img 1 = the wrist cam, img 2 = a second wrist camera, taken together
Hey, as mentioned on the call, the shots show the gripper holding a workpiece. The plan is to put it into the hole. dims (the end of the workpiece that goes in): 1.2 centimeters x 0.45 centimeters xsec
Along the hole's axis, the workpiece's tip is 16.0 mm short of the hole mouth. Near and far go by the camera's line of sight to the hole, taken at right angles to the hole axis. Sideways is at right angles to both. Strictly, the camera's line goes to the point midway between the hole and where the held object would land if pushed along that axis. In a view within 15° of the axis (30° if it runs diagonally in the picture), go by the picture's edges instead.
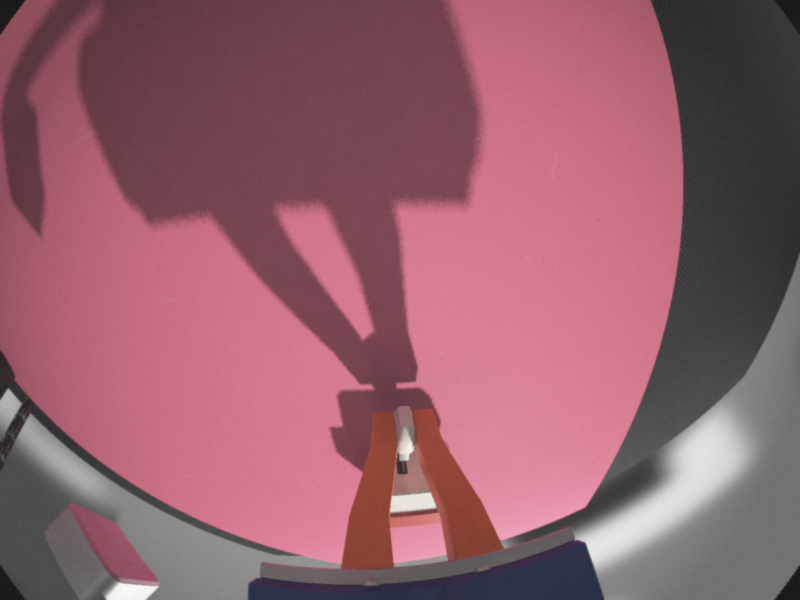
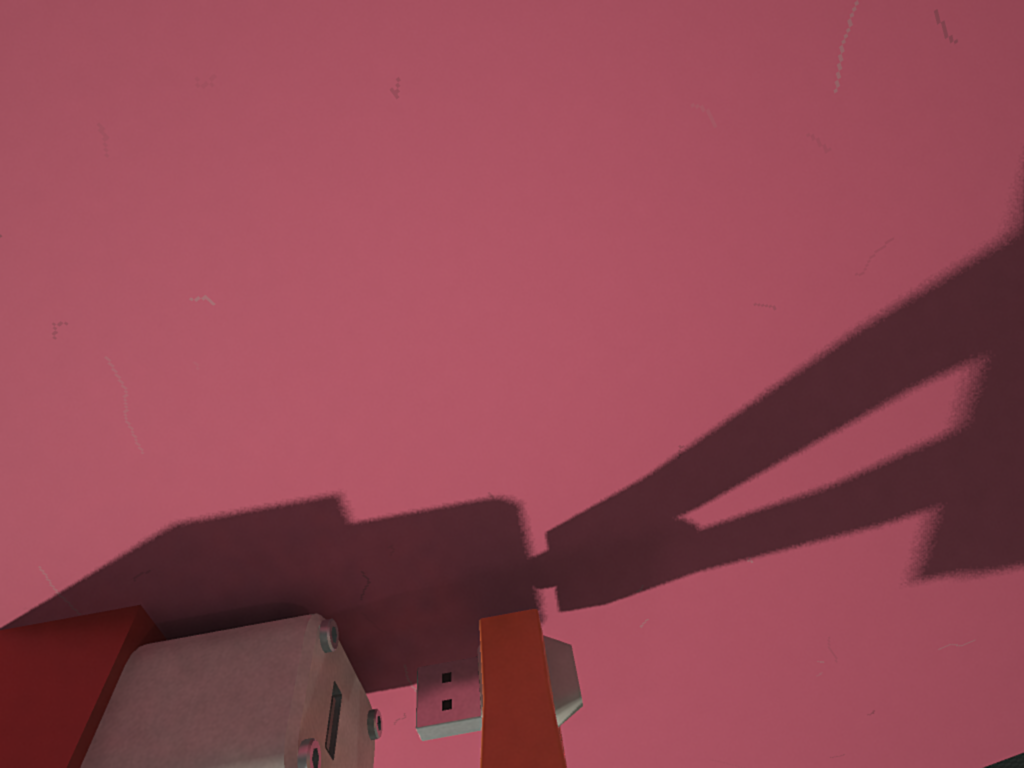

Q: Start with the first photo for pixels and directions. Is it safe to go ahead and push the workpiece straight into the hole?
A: Yes. It's lined up and straight, so guide it straight in.
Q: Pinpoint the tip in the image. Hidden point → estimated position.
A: (402, 449)
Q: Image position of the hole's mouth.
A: (401, 463)
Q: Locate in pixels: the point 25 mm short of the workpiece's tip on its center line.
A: (404, 422)
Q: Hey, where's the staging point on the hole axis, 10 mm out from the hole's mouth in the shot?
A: (402, 455)
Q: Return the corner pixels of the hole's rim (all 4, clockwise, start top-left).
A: (395, 453), (405, 453), (408, 474), (397, 474)
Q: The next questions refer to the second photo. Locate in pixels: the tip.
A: (419, 703)
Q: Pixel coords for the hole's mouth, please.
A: (333, 719)
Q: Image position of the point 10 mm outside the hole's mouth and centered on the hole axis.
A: (387, 709)
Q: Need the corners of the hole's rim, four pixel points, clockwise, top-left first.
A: (334, 679), (342, 694), (333, 761), (324, 747)
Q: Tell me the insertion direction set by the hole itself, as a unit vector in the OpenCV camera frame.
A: [-0.98, 0.18, 0.00]
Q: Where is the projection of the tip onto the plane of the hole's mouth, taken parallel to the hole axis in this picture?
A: (333, 718)
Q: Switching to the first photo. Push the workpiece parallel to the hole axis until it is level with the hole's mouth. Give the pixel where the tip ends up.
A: (401, 463)
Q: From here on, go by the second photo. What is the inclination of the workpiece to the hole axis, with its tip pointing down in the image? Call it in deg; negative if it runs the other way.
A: 0.0
